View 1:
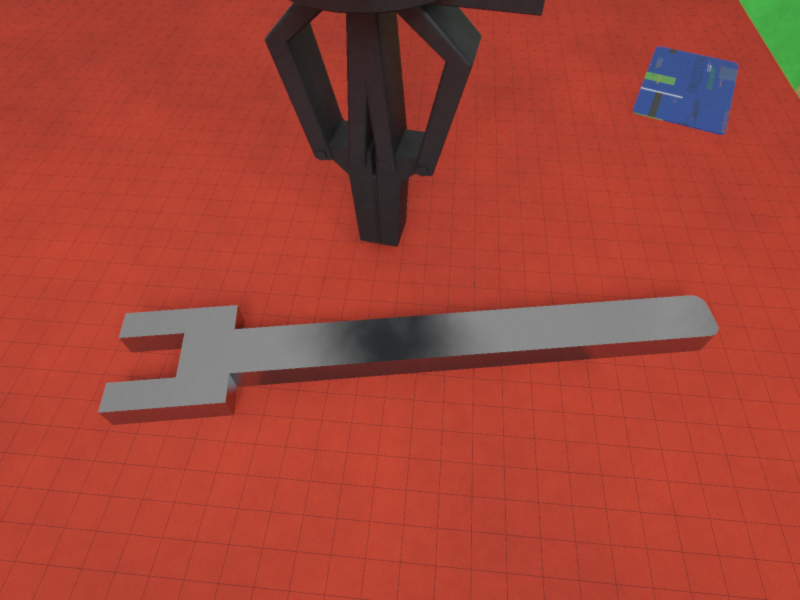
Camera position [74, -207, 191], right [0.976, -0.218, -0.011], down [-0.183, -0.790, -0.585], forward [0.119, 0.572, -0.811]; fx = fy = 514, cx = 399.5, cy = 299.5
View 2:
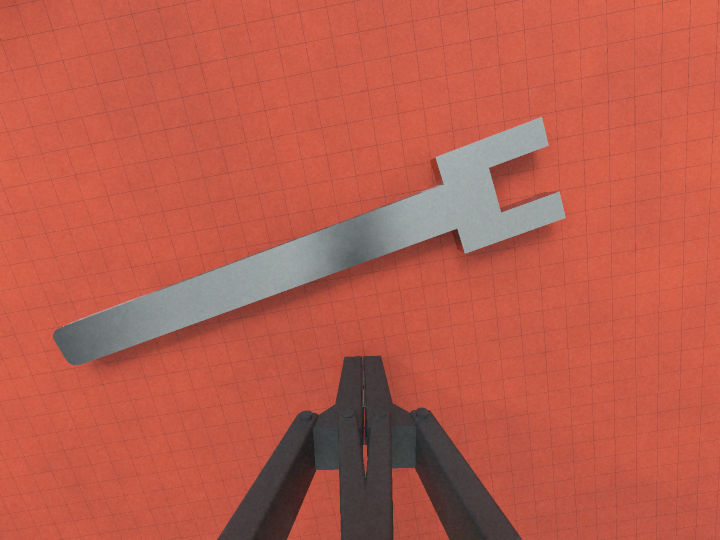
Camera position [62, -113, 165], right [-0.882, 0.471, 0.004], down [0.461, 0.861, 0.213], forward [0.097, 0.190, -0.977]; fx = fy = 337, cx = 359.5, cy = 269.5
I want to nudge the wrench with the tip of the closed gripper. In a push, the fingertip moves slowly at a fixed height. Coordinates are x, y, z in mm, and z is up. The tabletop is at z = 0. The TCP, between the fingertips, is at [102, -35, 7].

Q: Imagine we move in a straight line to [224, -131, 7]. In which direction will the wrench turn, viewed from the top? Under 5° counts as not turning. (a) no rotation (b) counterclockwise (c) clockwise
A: c
